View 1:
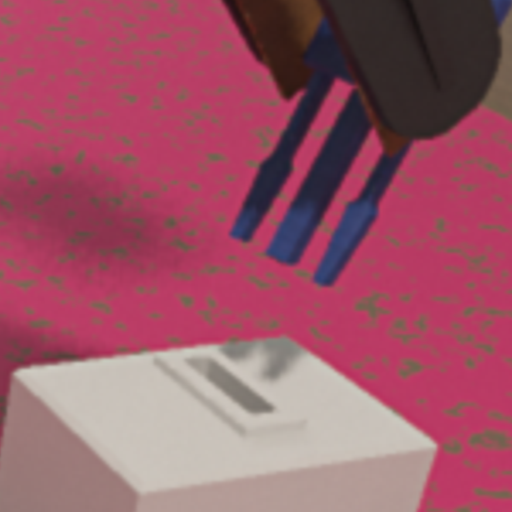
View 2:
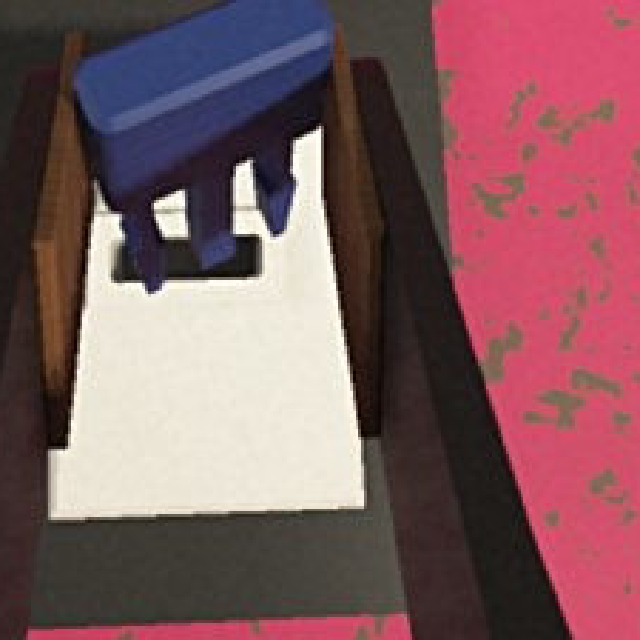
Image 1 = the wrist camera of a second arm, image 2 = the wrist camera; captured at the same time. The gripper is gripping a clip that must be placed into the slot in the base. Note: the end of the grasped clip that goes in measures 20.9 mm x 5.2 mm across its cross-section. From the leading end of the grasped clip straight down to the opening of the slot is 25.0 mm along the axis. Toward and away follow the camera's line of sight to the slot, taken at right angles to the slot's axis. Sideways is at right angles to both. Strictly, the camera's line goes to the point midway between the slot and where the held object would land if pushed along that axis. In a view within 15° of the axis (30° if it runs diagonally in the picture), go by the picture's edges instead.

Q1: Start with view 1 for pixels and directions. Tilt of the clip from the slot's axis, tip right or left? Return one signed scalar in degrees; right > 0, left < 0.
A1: -14
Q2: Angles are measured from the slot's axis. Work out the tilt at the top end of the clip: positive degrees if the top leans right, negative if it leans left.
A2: +14°
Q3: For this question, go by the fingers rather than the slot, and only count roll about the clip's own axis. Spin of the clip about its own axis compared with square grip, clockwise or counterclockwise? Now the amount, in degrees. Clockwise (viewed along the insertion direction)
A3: 23° counterclockwise
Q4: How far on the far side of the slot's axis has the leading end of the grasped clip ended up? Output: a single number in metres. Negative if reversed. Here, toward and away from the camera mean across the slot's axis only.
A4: -0.0017
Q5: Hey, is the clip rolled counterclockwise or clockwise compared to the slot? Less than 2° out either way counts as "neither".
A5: Counterclockwise
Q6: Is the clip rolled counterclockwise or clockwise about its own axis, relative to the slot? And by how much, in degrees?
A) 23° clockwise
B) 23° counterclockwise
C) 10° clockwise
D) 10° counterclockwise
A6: B
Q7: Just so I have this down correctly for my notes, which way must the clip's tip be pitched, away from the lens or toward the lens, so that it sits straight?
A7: Away
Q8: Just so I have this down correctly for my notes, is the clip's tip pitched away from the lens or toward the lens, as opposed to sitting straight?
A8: Toward
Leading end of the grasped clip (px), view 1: (279, 261)
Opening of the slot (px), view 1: (229, 384)
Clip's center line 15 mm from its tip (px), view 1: (324, 178)
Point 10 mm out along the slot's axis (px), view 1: (241, 333)
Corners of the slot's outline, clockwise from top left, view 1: (180, 358), (208, 355), (280, 411), (251, 415)
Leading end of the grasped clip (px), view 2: (210, 244)
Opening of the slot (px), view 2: (186, 258)
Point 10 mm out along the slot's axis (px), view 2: (185, 258)
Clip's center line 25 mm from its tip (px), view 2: (208, 161)
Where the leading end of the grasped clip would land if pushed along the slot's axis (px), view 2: (210, 247)
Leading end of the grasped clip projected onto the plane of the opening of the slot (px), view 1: (247, 392)
